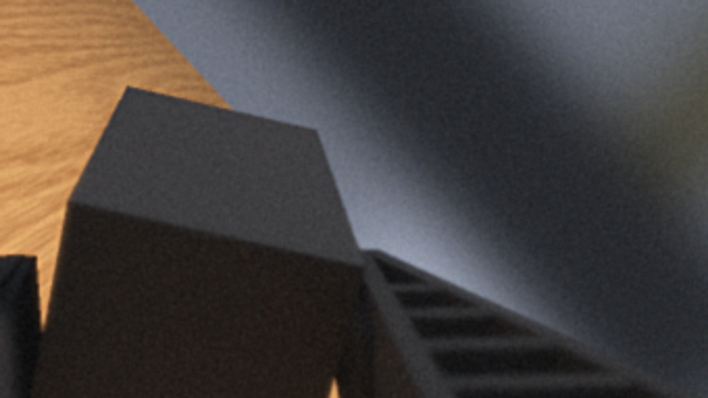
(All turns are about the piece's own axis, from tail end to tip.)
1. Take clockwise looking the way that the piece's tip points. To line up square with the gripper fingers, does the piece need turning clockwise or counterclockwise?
counterclockwise

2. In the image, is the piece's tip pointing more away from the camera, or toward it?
away

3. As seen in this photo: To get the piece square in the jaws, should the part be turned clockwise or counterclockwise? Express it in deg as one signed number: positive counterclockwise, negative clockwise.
13.9

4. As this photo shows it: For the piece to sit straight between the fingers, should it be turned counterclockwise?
yes

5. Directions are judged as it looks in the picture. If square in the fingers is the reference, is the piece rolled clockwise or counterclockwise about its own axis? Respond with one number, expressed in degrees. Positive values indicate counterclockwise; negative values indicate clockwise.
-13.9
